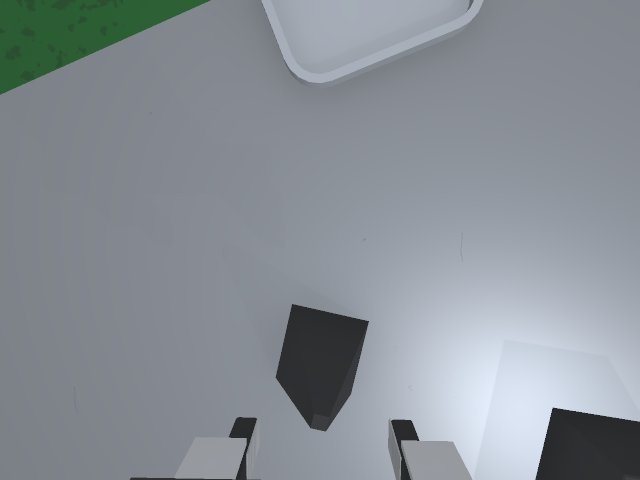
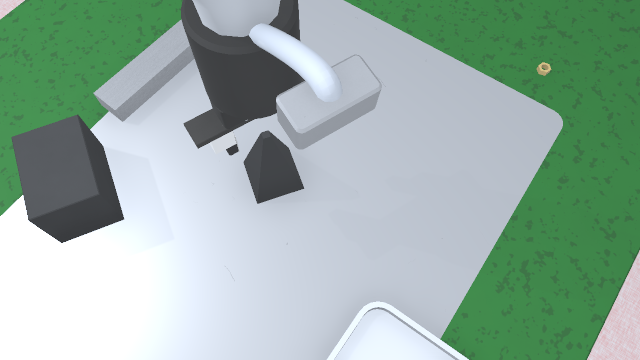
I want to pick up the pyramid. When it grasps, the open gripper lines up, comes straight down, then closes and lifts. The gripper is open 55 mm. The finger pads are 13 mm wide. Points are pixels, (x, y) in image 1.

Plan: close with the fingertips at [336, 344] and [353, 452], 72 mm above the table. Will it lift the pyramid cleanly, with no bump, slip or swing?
No
